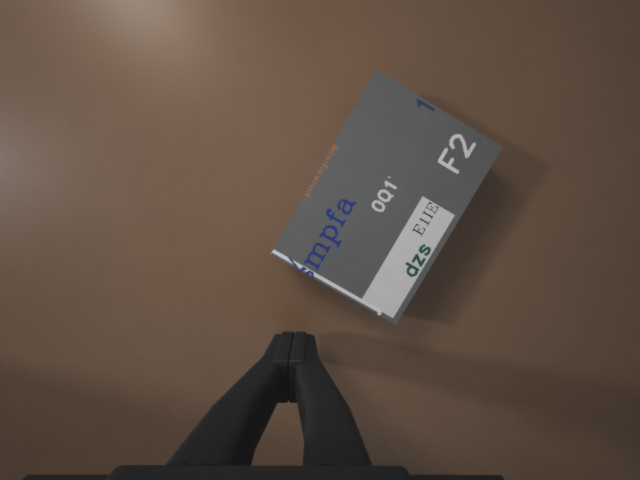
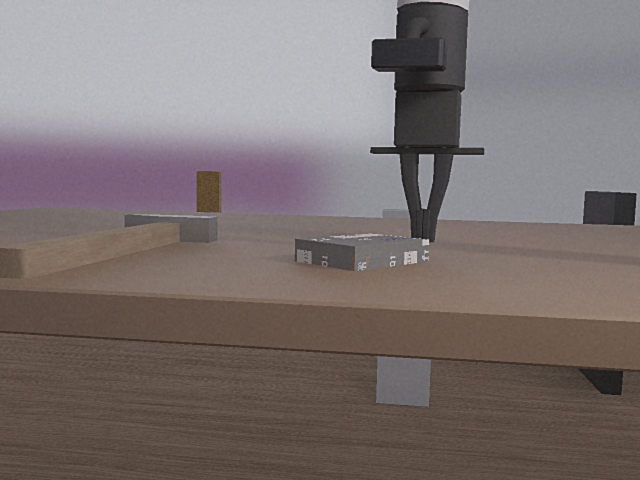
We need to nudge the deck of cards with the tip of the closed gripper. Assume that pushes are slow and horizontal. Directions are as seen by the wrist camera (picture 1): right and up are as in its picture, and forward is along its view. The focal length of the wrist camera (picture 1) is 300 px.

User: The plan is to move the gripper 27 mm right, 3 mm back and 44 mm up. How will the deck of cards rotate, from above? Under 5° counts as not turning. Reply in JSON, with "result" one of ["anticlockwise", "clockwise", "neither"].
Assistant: {"result": "neither"}
